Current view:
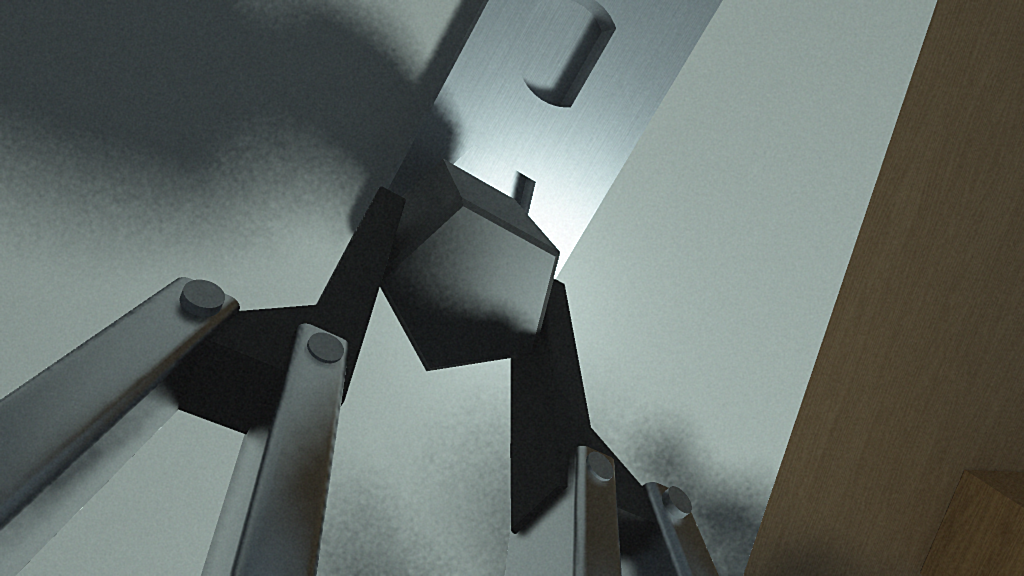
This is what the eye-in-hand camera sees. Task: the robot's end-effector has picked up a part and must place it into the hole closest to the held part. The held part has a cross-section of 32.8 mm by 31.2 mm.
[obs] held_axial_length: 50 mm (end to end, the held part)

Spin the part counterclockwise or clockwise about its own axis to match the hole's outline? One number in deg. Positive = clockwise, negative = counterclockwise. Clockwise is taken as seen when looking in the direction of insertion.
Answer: 0
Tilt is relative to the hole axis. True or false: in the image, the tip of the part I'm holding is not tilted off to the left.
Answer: True
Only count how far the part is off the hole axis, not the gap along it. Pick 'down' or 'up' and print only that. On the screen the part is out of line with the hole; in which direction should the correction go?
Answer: down
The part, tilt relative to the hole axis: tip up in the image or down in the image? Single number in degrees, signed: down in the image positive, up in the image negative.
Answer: -1
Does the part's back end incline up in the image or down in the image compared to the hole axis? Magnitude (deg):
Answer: 1° down
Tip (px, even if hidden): (451, 226)
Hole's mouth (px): (480, 208)
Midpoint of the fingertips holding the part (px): (461, 261)
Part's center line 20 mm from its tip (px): (458, 248)
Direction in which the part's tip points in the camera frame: [-0.17, -0.33, 0.93]
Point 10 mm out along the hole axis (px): (486, 214)
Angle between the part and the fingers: 18°
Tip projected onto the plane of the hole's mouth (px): (438, 204)
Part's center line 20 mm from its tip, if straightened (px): (462, 246)
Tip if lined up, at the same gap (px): (500, 231)
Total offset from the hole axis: 12.7 mm
